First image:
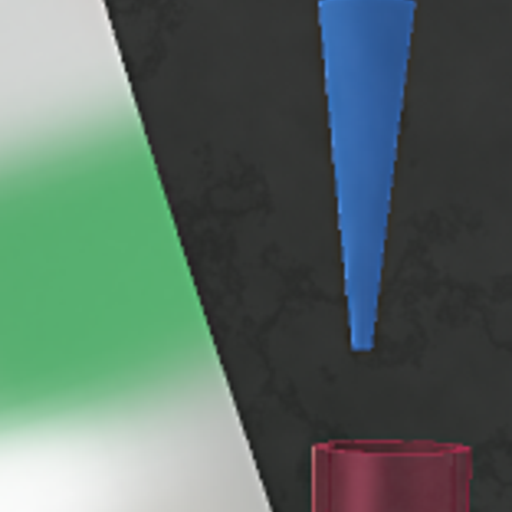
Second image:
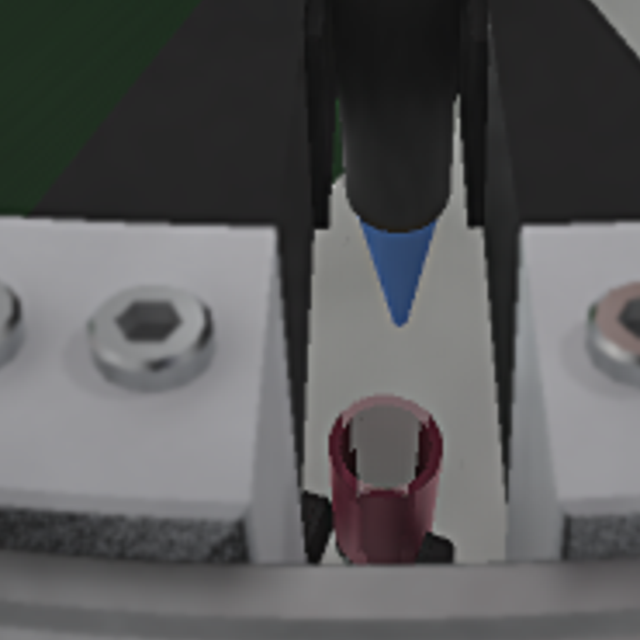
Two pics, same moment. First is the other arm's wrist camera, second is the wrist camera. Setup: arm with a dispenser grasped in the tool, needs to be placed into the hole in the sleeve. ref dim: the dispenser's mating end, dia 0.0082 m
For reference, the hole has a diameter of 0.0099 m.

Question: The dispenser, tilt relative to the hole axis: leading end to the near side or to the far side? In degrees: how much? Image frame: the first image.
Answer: Far side, 3°
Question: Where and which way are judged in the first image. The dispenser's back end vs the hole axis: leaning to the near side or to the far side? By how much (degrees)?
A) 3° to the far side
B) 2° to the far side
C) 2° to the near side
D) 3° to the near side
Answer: D
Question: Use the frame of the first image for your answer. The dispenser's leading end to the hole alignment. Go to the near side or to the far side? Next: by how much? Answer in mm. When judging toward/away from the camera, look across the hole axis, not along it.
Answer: Near side, 12 mm
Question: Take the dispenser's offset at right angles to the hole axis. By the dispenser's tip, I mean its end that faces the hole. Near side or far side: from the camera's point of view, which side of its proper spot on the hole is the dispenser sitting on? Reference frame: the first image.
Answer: Far side
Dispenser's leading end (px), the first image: (362, 348)
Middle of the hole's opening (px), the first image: (391, 447)
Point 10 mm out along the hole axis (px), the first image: (394, 318)
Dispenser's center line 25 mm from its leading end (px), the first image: (365, 60)
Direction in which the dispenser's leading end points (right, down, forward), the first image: [-0.02, 0.98, 0.20]
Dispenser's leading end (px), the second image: (400, 319)
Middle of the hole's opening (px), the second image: (385, 445)
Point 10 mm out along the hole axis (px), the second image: (387, 412)
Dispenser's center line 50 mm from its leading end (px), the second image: (396, 72)
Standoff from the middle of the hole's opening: 7 mm
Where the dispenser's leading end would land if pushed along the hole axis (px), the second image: (398, 347)
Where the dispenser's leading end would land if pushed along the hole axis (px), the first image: (360, 434)
